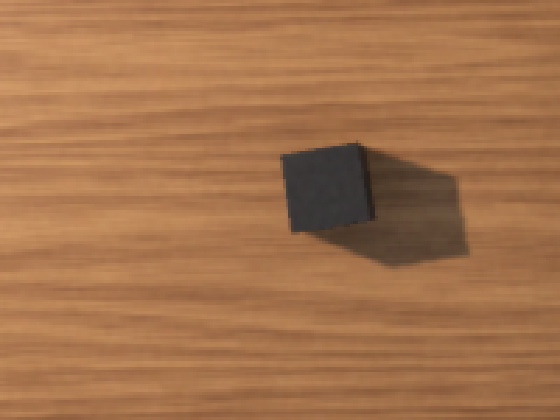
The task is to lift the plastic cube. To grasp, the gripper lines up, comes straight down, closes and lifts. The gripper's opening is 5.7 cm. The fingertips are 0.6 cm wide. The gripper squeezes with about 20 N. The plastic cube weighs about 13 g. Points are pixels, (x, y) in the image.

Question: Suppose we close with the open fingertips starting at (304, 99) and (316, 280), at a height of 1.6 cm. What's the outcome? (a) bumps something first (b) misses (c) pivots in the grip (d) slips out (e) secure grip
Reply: e
